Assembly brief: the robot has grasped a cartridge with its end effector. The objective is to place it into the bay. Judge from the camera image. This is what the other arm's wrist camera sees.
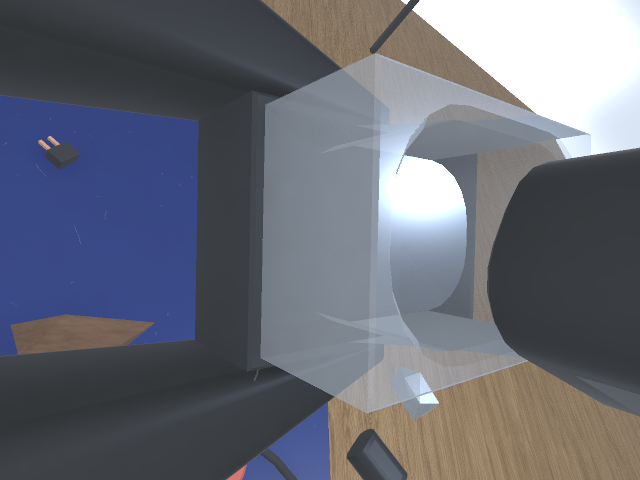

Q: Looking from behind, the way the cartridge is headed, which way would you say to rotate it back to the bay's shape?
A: Counterclockwise.
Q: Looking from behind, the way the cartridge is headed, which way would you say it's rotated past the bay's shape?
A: Clockwise.
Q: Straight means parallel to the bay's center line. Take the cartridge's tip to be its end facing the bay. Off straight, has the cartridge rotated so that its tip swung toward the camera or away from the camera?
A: Away from the camera
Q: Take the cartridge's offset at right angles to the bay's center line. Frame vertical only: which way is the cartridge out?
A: Toward the bottom
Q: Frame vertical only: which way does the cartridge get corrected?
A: Toward the top
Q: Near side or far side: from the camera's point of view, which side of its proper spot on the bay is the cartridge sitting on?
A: Far side
